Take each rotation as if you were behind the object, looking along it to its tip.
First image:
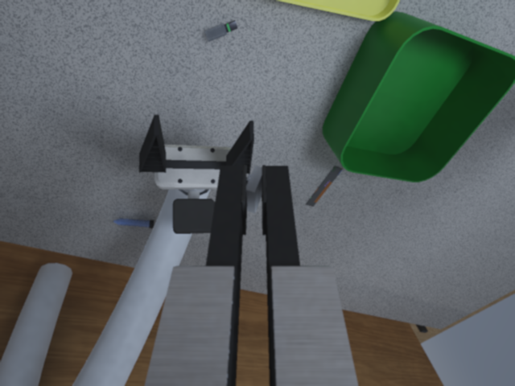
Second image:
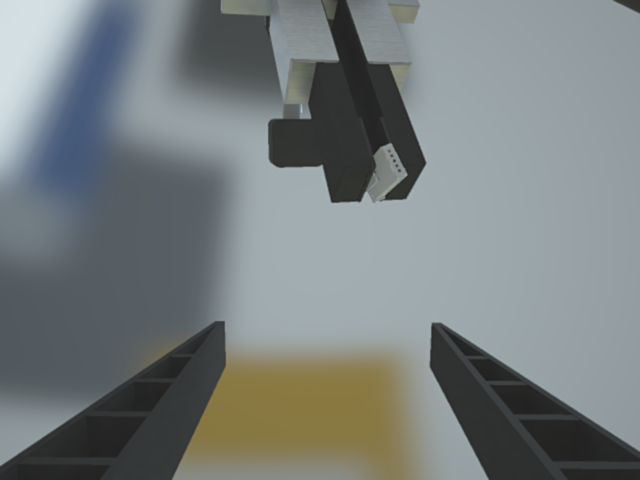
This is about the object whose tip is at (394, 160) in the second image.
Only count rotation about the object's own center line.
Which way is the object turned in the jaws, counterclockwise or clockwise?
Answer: Clockwise

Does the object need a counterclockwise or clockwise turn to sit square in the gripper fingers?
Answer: Counterclockwise

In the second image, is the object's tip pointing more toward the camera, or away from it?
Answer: Toward
